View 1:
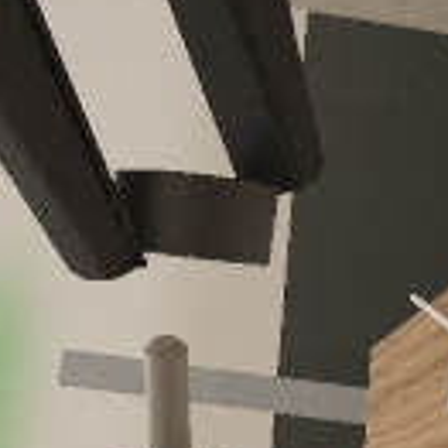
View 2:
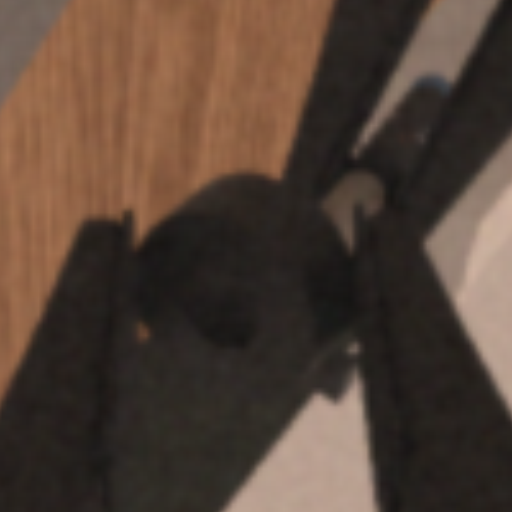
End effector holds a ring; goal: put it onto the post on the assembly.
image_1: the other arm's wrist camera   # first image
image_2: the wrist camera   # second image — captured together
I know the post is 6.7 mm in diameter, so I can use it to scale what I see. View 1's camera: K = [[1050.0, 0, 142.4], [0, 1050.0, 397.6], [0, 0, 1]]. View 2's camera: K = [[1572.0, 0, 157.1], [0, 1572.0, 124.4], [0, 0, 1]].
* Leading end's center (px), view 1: x=187, y=256
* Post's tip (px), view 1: x=165, y=340
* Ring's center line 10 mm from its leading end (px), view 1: x=196, y=185
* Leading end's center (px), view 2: x=268, y=264
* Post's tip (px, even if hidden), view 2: x=317, y=254
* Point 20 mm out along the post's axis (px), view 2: x=280, y=304
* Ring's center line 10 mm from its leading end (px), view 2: x=223, y=306
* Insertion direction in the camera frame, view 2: [0.30, -0.20, 0.93]
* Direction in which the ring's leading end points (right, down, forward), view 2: [0.55, -0.39, 0.74]
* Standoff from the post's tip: 13.1 mm
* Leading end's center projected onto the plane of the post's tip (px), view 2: x=293, y=234
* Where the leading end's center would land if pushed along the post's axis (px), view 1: x=190, y=341
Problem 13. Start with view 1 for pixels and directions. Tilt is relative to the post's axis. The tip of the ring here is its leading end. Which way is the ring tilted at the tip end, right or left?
Left
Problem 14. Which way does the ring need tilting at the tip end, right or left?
Right
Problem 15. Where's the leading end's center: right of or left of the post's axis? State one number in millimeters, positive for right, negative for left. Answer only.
3.7
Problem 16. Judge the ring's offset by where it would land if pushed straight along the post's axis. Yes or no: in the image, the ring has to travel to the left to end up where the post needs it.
Yes
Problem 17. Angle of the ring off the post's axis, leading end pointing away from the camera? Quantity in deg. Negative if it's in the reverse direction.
-19.4
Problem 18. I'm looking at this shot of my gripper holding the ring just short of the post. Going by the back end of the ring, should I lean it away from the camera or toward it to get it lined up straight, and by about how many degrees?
Toward the camera, 19.4°
